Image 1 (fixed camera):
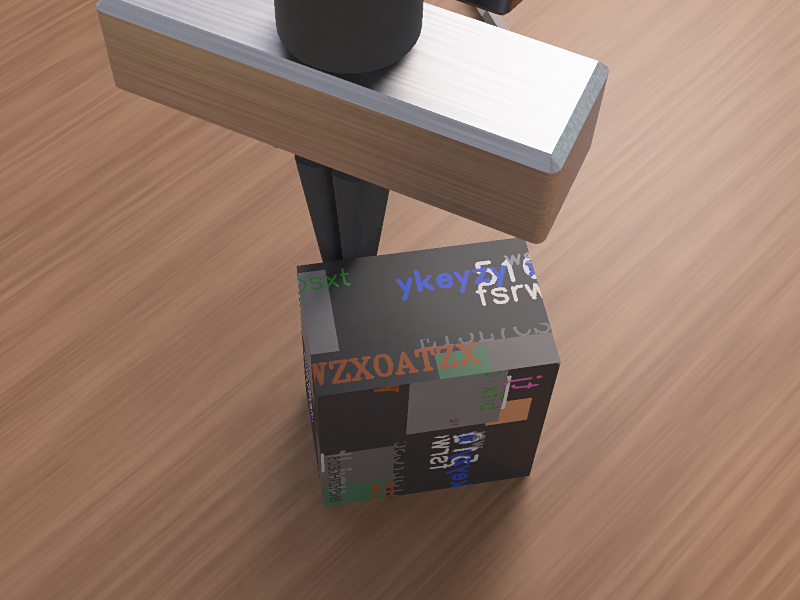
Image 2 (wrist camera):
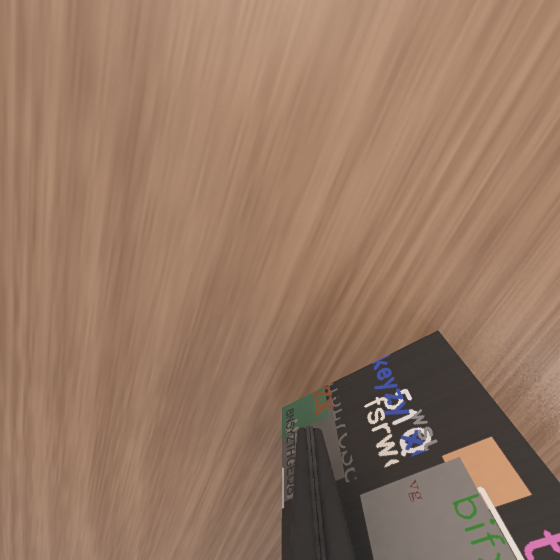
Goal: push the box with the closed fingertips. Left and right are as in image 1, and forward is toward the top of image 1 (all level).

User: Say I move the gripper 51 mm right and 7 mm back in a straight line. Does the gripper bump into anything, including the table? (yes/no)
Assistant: yes
